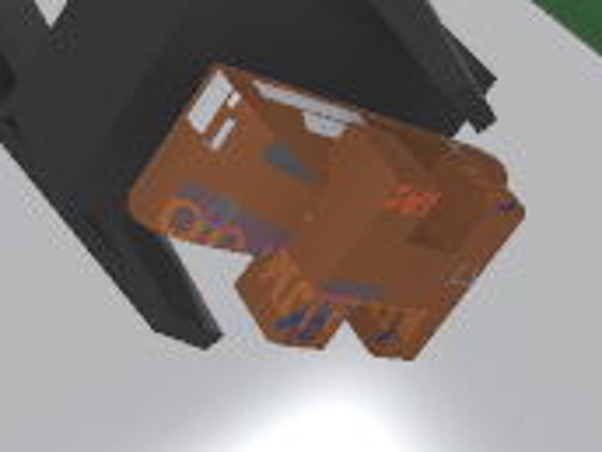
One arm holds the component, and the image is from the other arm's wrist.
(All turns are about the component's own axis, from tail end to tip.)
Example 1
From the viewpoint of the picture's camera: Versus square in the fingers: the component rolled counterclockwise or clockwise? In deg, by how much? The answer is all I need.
Counterclockwise, 20°
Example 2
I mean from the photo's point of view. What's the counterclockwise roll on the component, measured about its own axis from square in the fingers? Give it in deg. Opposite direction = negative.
+20
